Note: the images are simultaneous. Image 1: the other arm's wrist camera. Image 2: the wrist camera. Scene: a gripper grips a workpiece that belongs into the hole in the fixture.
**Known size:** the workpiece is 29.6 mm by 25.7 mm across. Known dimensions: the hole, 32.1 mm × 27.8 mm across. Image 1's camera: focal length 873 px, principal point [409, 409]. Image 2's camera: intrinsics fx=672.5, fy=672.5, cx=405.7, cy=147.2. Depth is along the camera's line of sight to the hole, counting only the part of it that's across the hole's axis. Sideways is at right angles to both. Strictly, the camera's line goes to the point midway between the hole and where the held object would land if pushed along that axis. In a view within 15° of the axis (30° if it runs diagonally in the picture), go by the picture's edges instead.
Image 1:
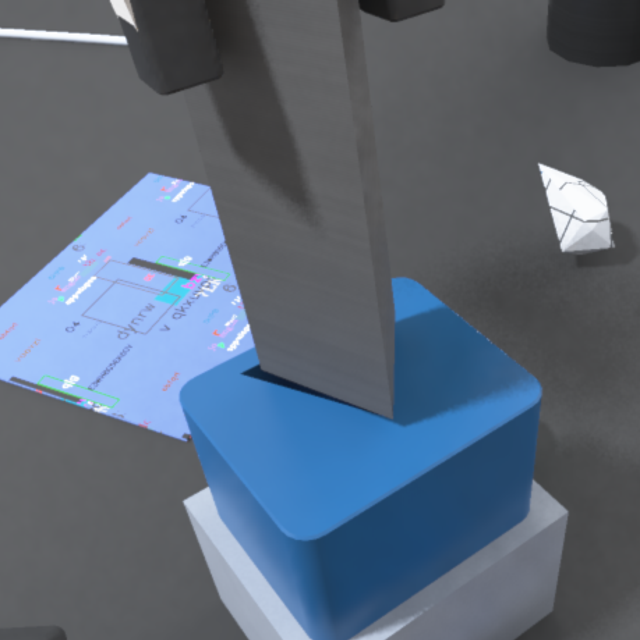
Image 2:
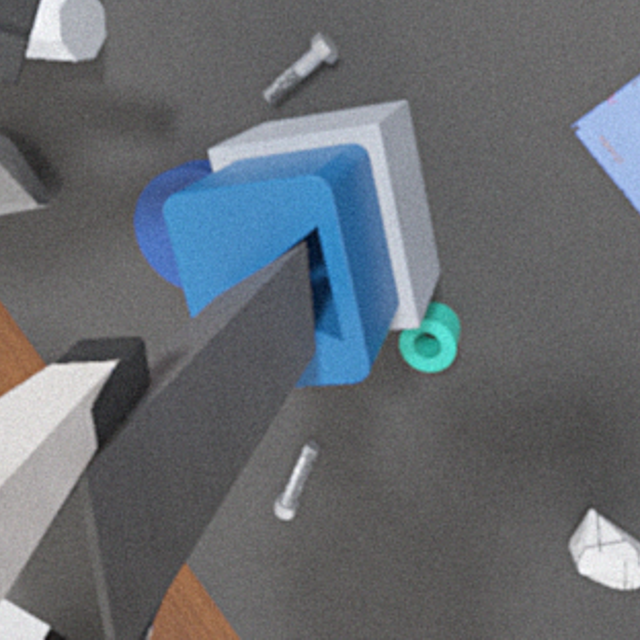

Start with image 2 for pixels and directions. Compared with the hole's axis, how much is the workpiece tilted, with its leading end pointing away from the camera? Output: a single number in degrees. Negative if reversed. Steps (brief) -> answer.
If it were straight, the workpiece would be seen about 34° from end-on
It's seen about 32° from end-on
Its rear end leans 34 - 32 = 2° nearer to the camera, so its leading end points further from the camera
Answer: 2
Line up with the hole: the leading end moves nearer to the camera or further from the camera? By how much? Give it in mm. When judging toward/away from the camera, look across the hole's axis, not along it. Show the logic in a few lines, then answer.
Image 2: leading end at [279, 295], hole at [297, 288]
Image 1: leading end at [350, 367], hole at [334, 363]
Let g be the gap along the axis, d the offset away from image 2's camera, and s the offset to the right in image 2
s ≈ -2.1 mm
In image 2 it looks 4.2 mm out along the axis: 0.54 g + 0.84 d + 0.01 s = 4.2
In image 1 it looks -1.2 mm out along the axis: 0.72 g - 0.26 d + 0.64 s = -1.2
Solving: g = 1.6 mm, d = 4.0 mm
Answer: nearer, 4.0 mm
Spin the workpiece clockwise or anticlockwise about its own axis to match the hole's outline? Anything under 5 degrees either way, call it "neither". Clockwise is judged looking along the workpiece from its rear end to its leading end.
anticlockwise
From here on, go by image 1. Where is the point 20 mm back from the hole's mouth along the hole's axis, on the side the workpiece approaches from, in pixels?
[322, 283]
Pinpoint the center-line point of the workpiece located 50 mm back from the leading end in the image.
[308, 129]
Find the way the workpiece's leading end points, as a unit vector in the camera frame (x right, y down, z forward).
[0.08, 0.68, 0.73]
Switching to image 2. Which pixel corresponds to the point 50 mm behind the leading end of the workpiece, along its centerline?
[182, 408]
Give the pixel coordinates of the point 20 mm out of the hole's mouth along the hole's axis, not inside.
[266, 325]
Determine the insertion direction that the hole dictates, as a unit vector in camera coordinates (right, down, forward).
[0.20, -0.23, 0.95]
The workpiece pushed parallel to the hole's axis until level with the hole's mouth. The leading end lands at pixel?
[282, 293]
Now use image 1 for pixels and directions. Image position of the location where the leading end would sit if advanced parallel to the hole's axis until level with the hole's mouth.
[350, 373]
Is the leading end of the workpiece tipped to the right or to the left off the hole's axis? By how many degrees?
right, 2 degrees
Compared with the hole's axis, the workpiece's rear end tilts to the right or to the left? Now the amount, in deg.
left, 2 degrees
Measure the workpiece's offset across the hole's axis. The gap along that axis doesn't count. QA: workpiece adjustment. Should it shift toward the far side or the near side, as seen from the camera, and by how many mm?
Far side, 3.4 mm
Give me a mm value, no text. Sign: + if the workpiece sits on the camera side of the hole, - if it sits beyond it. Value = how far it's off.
3.4
